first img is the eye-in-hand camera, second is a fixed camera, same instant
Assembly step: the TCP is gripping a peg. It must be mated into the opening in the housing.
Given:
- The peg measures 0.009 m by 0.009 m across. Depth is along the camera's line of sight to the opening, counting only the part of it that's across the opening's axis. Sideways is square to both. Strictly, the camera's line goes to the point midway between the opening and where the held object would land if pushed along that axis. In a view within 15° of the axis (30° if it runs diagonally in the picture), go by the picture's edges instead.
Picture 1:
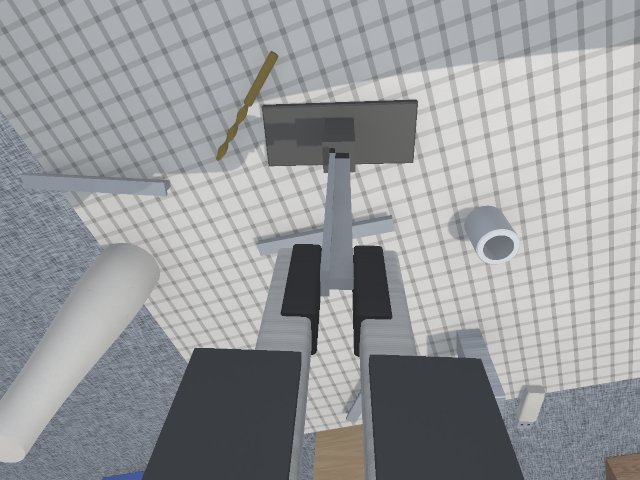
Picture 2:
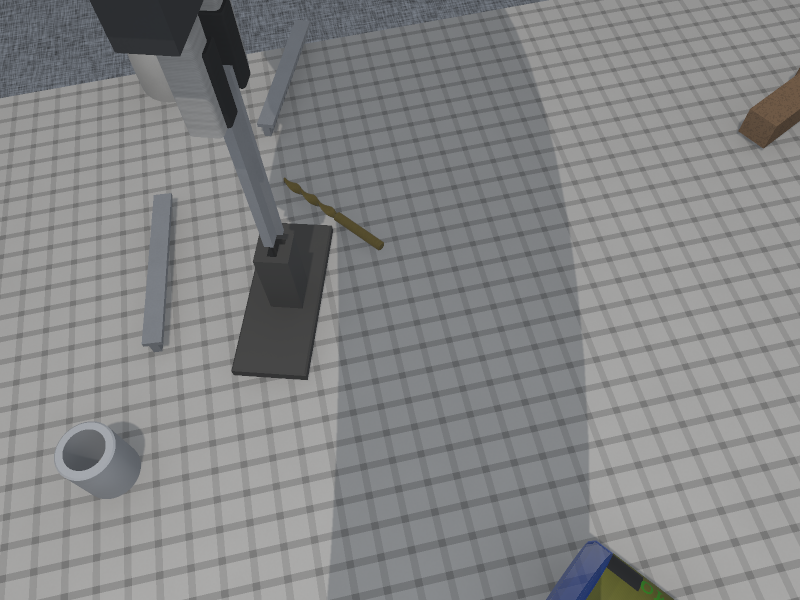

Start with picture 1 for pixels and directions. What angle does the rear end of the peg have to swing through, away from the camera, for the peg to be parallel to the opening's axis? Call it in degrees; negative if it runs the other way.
0
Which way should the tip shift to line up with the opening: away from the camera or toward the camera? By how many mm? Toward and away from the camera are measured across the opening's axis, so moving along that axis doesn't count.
away, 1 mm
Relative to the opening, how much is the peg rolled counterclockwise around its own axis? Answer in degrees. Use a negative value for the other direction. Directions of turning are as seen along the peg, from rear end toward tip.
-2
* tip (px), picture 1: (339, 162)
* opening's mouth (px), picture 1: (338, 157)
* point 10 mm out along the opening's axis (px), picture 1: (338, 165)
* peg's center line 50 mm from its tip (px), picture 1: (338, 217)
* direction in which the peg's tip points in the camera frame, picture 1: [0.06, -0.52, 0.85]
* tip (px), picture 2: (271, 238)
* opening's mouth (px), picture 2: (273, 247)
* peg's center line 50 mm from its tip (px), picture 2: (242, 155)
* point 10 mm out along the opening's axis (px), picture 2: (268, 233)
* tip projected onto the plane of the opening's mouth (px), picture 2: (274, 248)
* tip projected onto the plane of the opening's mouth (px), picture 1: (339, 156)
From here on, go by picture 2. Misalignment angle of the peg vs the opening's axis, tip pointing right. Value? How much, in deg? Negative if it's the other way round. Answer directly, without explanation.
0
